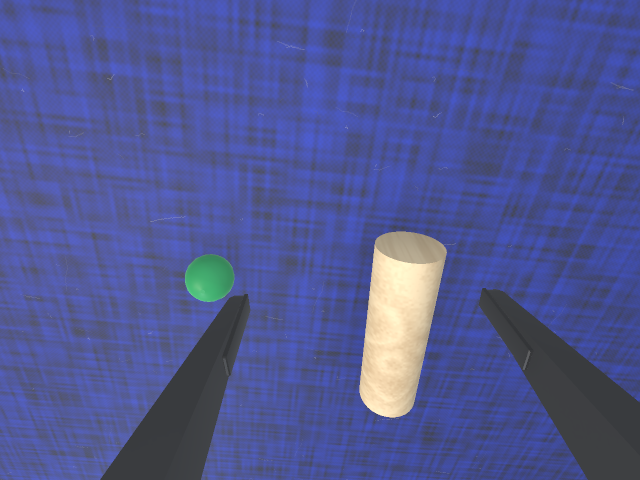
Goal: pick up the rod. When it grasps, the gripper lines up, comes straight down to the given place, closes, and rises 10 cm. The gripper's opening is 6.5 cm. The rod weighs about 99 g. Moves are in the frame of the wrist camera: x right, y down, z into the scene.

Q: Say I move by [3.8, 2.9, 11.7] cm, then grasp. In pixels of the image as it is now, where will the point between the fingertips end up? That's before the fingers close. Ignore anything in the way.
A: [399, 312]

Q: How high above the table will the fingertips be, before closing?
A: 2.6 cm

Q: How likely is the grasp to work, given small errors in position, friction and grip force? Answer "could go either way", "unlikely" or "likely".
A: likely

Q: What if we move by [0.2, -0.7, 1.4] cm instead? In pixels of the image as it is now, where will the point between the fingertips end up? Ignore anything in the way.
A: [364, 270]

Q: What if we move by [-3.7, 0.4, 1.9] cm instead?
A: [247, 300]

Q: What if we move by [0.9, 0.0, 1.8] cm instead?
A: [382, 289]

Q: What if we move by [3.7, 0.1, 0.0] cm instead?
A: [494, 301]
